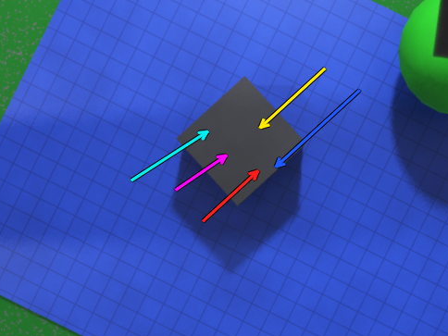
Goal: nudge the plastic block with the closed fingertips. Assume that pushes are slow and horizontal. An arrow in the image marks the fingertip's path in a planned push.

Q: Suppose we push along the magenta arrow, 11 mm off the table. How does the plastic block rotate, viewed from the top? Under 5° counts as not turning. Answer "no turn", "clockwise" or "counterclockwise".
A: no turn
